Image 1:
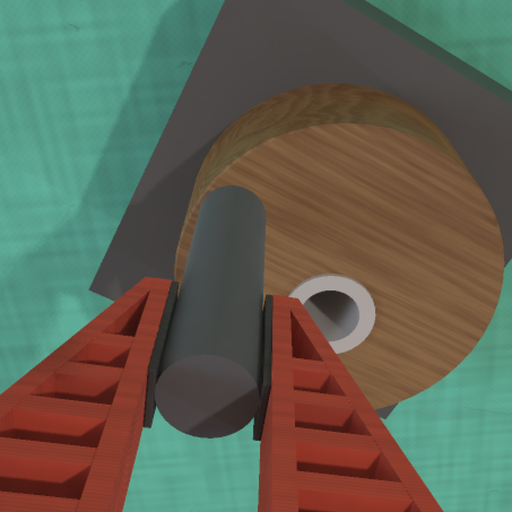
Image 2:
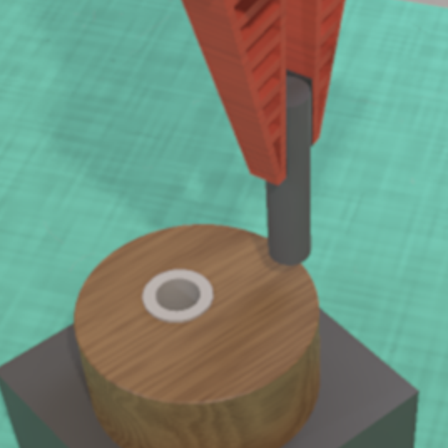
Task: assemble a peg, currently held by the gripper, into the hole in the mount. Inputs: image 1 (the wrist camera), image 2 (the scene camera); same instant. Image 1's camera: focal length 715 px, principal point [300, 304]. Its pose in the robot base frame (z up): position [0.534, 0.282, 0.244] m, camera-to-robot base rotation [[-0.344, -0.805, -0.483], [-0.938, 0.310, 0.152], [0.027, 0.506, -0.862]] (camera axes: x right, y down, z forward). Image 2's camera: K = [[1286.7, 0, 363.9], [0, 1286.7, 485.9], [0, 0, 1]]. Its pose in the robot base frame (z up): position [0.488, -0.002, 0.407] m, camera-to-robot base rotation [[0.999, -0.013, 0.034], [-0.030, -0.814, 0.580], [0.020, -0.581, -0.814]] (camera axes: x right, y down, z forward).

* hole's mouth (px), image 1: [329, 316]
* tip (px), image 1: [232, 217]
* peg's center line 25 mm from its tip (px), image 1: [225, 269]
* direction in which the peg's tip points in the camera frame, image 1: [-0.03, -0.50, 0.87]
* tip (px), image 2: [289, 250]
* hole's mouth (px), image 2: [177, 294]
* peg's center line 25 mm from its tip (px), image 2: [288, 193]
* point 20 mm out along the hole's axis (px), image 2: [171, 251]
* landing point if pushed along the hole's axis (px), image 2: [290, 272]
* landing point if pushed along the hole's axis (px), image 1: [235, 198]
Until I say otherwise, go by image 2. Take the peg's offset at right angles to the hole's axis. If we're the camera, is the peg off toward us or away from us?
away from us
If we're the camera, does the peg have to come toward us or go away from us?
toward us
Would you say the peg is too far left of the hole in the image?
No
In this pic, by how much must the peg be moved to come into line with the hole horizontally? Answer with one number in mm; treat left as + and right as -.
+38.6 mm
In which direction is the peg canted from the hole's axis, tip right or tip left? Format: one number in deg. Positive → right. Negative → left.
0
